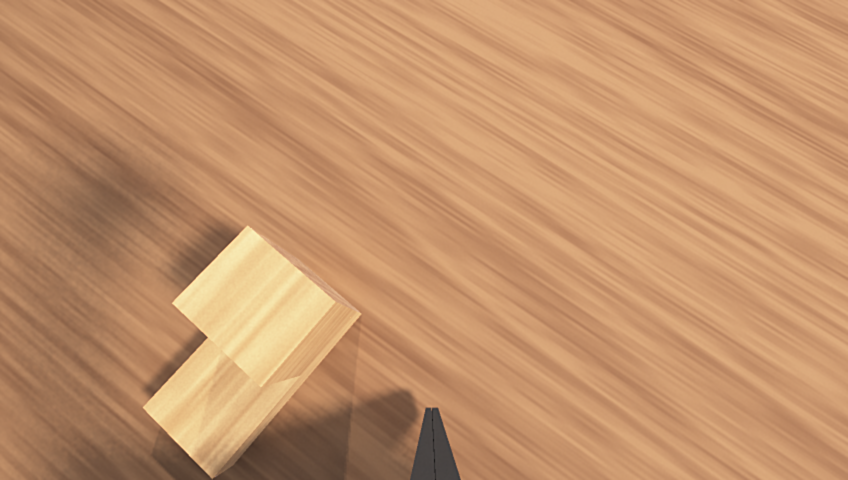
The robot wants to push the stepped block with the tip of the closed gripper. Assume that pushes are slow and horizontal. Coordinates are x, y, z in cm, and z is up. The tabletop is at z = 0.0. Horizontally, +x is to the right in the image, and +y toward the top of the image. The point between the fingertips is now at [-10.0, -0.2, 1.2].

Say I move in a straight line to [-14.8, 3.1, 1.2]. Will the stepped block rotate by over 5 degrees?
Yes.
